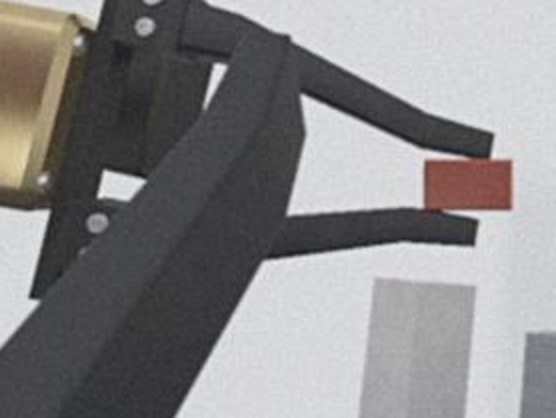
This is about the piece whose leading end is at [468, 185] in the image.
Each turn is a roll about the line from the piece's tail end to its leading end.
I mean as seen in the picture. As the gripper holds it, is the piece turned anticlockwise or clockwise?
anticlockwise
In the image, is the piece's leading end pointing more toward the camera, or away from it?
toward
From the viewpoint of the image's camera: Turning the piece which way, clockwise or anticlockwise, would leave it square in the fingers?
clockwise
